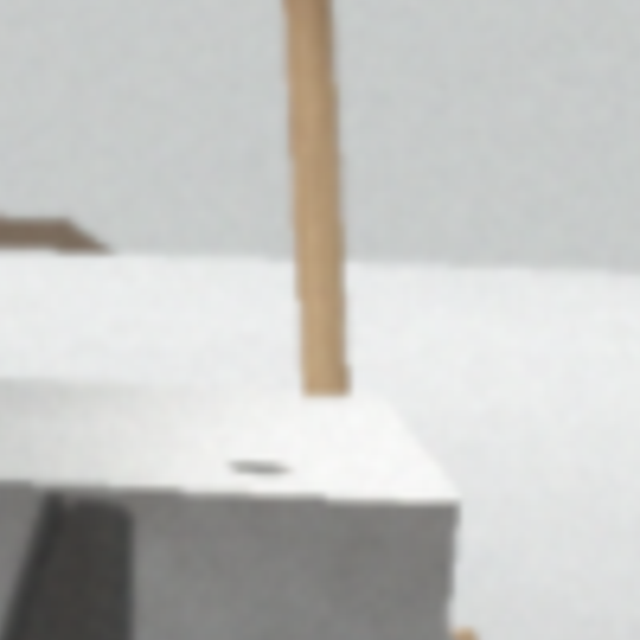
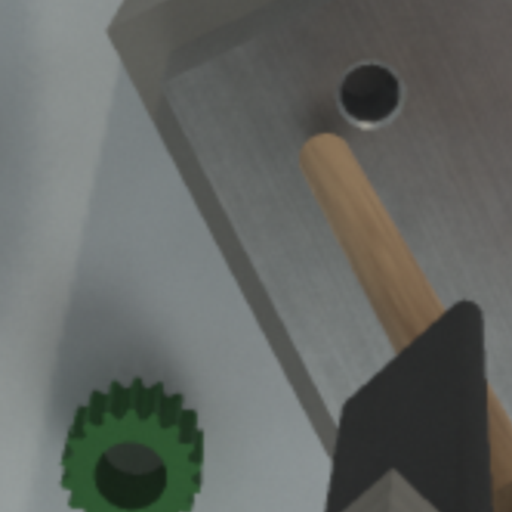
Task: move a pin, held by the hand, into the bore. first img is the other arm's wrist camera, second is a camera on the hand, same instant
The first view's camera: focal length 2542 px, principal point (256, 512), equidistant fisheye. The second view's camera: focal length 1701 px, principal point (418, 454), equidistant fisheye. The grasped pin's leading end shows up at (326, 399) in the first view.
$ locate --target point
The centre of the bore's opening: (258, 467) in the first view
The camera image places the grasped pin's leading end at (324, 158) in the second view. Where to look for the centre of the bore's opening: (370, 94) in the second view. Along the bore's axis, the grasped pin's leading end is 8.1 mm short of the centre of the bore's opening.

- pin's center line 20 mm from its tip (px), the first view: (318, 232)
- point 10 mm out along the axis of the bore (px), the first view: (264, 385)
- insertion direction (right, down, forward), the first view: [-0.07, 0.97, 0.23]
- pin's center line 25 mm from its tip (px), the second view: (375, 249)
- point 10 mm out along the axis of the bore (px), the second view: (375, 110)
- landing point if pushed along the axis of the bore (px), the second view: (322, 143)
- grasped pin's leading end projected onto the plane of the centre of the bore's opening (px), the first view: (321, 465)
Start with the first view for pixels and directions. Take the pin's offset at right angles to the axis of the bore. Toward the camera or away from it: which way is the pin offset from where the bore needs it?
Away
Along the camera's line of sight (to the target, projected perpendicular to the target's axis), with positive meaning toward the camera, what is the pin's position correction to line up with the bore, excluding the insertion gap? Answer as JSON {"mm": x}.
{"mm": 3.9}
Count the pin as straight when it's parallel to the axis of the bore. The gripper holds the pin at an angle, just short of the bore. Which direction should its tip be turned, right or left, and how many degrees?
Left, 7 degrees
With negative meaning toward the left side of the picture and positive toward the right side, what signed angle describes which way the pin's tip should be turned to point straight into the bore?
-7°
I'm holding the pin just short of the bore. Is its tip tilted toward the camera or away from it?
Toward the camera.
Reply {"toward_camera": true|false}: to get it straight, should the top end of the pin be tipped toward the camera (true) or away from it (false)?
{"toward_camera": true}
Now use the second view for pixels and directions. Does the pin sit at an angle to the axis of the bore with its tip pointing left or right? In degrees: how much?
10° left
